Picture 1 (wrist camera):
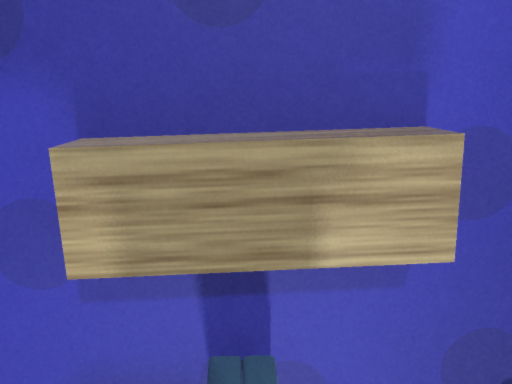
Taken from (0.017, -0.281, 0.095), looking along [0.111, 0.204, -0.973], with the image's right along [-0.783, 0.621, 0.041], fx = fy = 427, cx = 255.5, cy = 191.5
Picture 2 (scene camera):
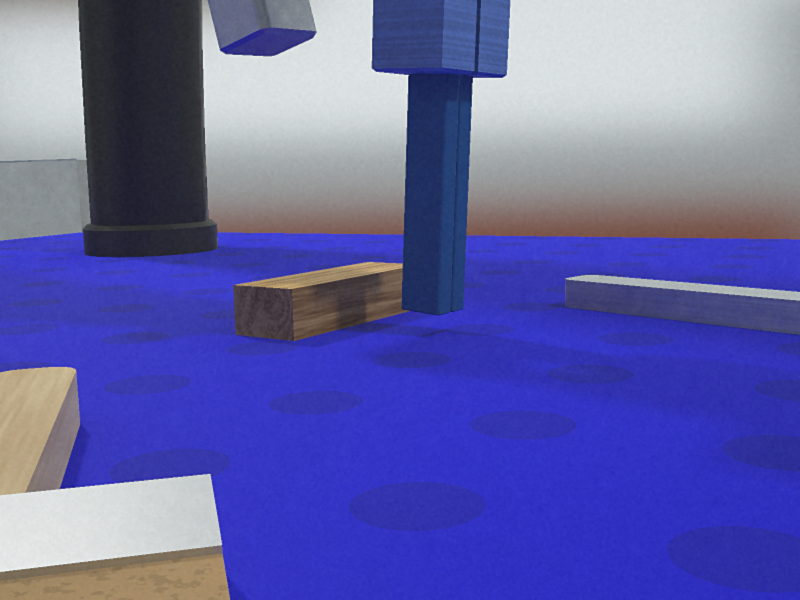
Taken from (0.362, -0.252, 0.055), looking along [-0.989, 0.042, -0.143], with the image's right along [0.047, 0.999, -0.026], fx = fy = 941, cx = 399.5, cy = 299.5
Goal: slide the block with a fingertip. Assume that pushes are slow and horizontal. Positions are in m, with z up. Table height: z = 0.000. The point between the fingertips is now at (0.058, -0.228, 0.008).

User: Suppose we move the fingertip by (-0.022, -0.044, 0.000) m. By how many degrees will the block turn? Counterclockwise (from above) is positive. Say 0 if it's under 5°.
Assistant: -30

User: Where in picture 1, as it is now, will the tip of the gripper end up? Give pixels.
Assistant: (189, 182)

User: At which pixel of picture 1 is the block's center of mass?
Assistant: (259, 197)

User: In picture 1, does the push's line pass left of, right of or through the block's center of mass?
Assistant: Left of it
